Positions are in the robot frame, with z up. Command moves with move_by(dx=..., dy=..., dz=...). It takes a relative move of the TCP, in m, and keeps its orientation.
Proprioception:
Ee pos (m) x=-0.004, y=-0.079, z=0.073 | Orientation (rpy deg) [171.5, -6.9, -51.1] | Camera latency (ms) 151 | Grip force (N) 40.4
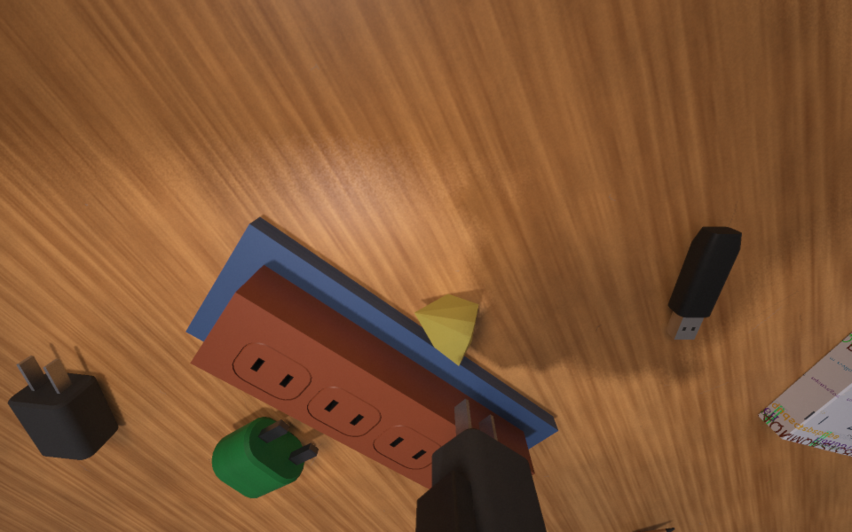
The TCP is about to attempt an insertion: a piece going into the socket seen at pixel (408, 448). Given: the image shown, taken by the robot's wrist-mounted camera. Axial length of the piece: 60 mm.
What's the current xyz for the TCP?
x=-0.004, y=-0.079, z=0.073
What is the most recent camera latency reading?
151 ms
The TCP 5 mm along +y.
move_by(dx=0.000, dy=0.005, dz=0.000)
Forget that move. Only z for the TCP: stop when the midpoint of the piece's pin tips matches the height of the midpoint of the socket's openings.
move_by(dx=0.000, dy=0.000, dz=-0.005)
